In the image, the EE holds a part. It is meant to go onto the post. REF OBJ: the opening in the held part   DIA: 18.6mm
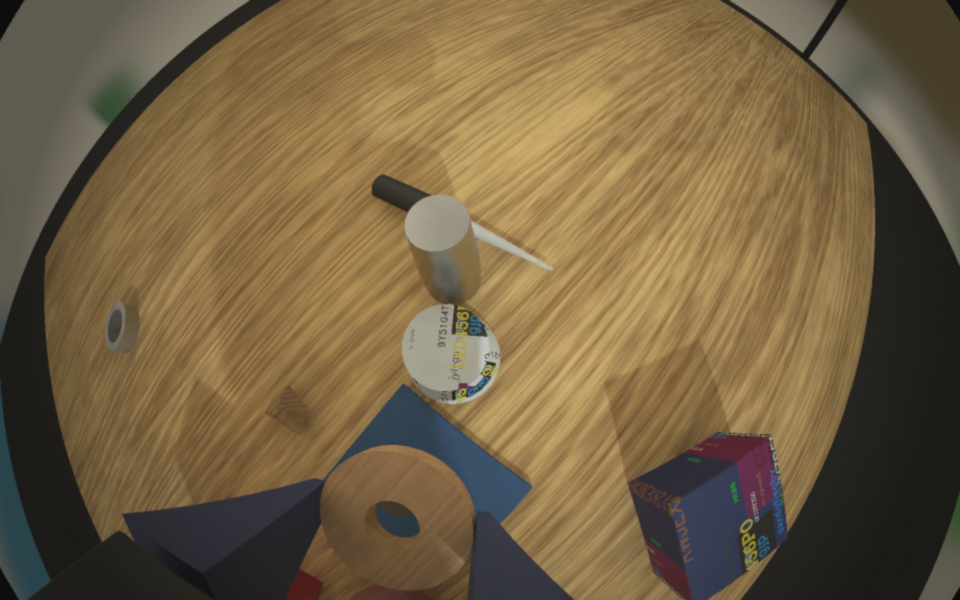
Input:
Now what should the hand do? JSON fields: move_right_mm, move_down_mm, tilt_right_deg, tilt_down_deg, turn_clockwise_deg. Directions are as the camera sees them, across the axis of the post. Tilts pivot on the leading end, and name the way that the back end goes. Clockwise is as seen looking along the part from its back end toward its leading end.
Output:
{"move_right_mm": -4.7, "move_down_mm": -3.5, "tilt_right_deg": 1, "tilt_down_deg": -4, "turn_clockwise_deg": 0}
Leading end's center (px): (400, 514)
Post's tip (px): (396, 495)
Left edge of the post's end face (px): (375, 493)
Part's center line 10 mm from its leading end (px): (392, 525)
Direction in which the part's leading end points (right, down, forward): [0.03, 0.22, 0.98]
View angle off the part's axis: 28 deg
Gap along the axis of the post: 13.1 mm
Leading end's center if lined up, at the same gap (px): (387, 504)
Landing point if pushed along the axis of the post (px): (408, 504)
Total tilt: 4 deg
